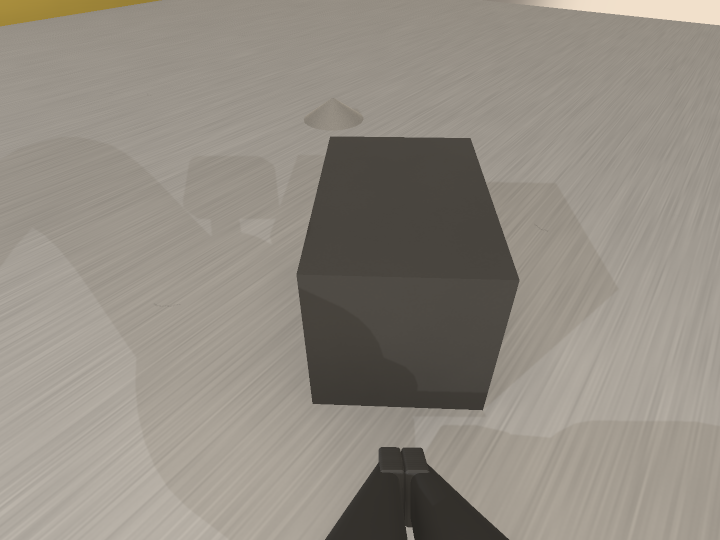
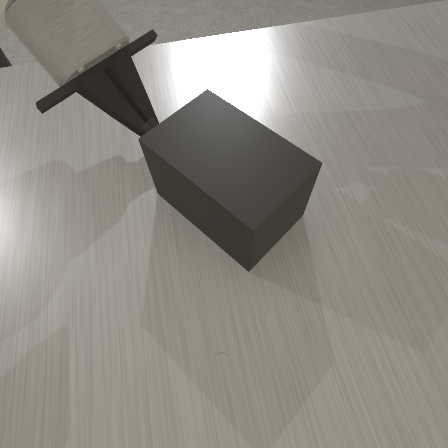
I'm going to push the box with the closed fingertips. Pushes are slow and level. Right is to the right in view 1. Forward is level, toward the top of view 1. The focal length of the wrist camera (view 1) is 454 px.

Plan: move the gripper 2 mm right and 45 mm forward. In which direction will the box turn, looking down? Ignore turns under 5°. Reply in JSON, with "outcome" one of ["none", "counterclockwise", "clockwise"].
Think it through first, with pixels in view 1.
The push goes from (400, 472) to (398, 351).
In view 1, it goes mostly up.
The center of mass is at (398, 259). Projected to the push's height, it's at (396, 290).
The push's line passes through the center of mass.
Pushing up, through the center of mass, slides it with almost no turn.
Answer: {"outcome": "none"}

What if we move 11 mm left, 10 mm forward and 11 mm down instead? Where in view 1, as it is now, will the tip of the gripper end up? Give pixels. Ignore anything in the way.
(362, 458)

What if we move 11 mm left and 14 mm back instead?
(362, 523)
